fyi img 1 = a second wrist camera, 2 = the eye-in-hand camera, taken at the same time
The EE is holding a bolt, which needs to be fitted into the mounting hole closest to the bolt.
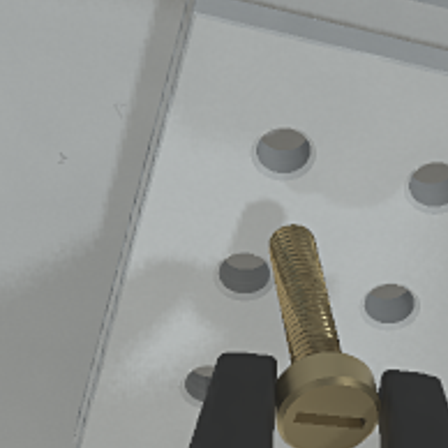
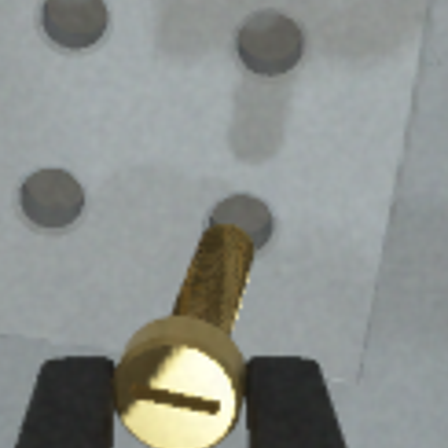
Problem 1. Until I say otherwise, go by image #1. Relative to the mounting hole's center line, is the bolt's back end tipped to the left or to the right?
Right
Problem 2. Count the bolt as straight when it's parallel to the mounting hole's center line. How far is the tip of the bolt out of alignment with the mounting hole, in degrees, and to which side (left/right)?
8 degrees, left
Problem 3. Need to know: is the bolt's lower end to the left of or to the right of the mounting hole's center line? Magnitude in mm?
1 mm right
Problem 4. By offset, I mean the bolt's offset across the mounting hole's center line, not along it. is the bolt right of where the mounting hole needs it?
yes
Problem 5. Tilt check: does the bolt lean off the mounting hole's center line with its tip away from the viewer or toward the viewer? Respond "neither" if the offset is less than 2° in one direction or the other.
neither
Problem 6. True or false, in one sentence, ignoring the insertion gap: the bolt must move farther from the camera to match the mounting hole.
False, it must not move farther from the camera.
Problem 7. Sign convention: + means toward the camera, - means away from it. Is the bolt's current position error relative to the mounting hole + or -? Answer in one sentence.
The error is -.
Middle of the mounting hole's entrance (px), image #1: (283, 153)
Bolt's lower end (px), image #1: (291, 242)
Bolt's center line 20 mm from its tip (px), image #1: (314, 349)
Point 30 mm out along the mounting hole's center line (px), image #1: (281, 298)
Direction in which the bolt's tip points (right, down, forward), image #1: [-0.16, -0.52, 0.84]
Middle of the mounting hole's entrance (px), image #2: (241, 227)
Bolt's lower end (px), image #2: (226, 248)
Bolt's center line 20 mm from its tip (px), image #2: (195, 338)
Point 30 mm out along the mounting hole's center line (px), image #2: (242, 355)
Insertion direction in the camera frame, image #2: [0.02, -0.29, 0.96]
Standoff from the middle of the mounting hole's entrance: 14 mm
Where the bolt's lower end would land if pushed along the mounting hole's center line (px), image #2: (227, 195)
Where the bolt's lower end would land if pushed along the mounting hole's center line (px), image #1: (291, 178)
